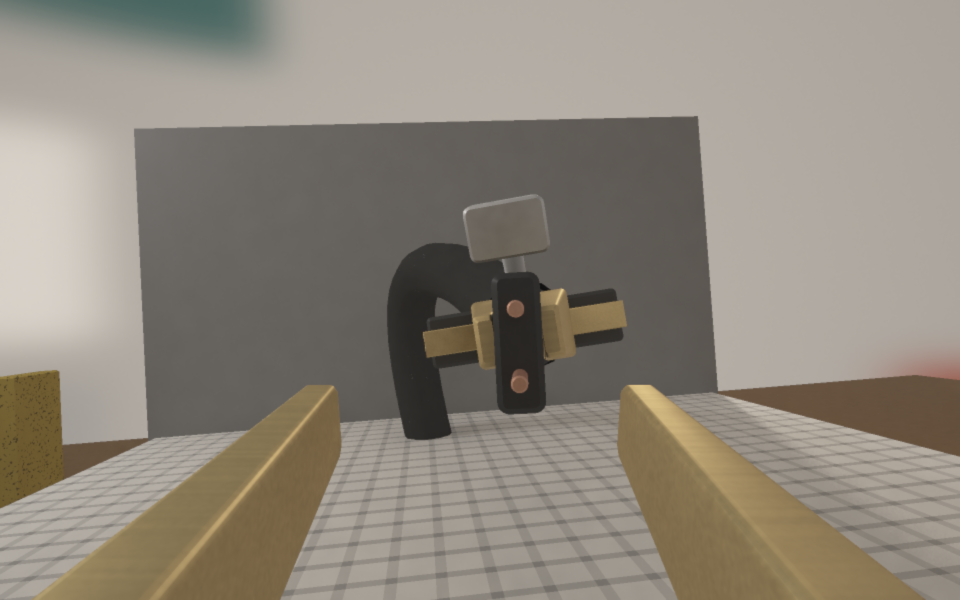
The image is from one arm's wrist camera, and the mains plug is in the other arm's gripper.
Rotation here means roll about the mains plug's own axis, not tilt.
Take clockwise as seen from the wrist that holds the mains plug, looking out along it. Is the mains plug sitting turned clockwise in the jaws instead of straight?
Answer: No
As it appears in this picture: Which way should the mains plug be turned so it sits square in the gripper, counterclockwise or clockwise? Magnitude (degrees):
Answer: Counterclockwise, 6°
